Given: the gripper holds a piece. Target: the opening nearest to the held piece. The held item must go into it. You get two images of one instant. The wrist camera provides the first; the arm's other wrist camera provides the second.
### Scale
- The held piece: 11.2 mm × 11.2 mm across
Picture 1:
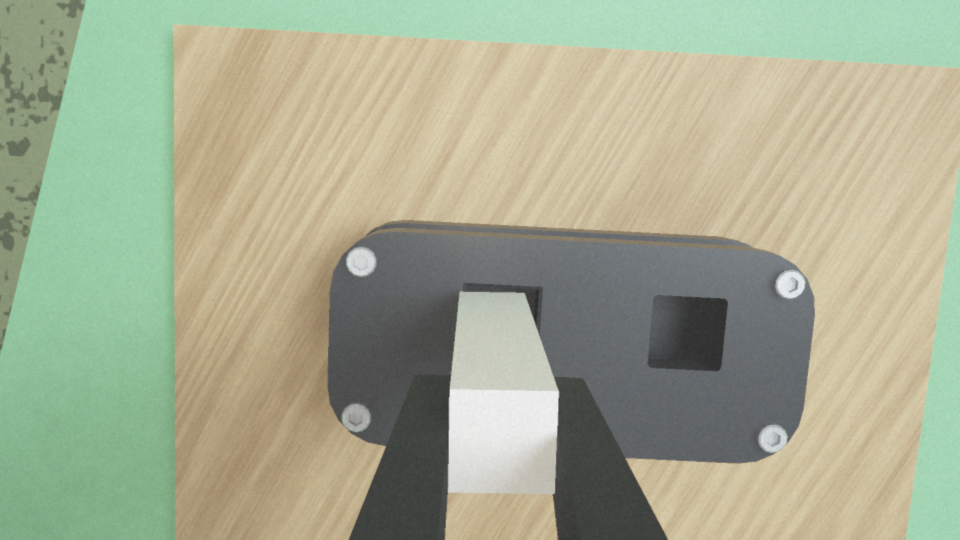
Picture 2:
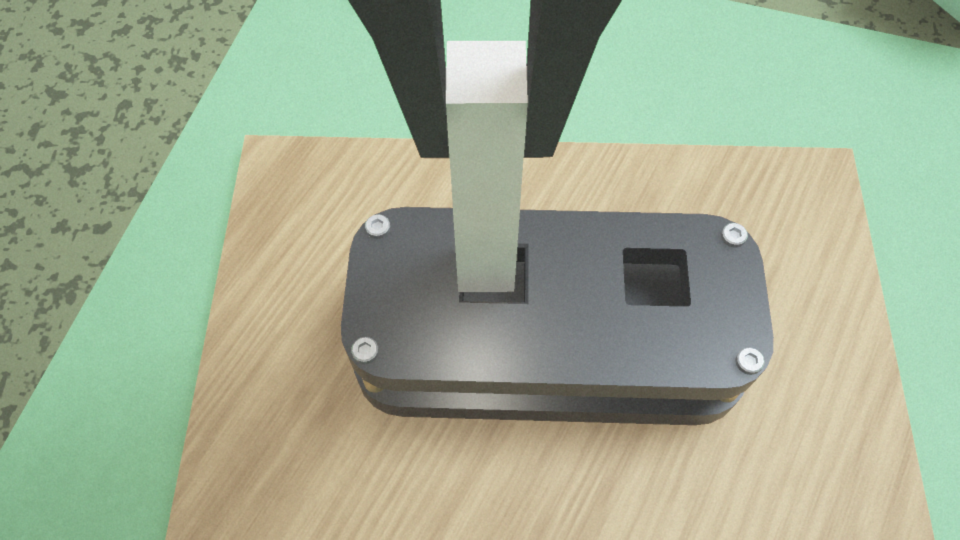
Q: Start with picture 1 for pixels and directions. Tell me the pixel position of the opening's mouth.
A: (500, 323)
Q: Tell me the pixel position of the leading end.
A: (491, 323)
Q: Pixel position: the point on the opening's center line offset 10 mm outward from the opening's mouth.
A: (502, 336)
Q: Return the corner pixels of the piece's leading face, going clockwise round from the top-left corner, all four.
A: (459, 291), (524, 292), (522, 355), (458, 354)
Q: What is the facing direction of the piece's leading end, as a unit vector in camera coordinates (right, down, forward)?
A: [0.00, -0.16, 0.99]
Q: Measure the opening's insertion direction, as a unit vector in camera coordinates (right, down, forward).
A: [0.00, -0.16, 0.99]
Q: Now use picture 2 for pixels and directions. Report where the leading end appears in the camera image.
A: (486, 267)
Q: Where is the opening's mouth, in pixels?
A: (494, 272)
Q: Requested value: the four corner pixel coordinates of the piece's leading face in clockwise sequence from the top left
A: (458, 243), (512, 243), (514, 291), (458, 291)
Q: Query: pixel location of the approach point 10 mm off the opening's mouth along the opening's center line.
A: (494, 249)
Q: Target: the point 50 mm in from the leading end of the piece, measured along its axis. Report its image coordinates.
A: (486, 112)
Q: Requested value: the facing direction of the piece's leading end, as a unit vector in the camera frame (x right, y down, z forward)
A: [0.01, 0.45, 0.89]
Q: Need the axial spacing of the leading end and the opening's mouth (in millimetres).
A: 1.7 mm
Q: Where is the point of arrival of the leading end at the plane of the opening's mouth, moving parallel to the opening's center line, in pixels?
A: (486, 271)
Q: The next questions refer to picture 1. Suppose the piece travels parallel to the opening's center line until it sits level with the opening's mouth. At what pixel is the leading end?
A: (491, 321)
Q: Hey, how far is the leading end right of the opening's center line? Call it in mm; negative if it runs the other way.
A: -1.7
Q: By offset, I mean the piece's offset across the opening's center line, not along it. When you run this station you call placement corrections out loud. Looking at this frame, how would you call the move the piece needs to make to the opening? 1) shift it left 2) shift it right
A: 2
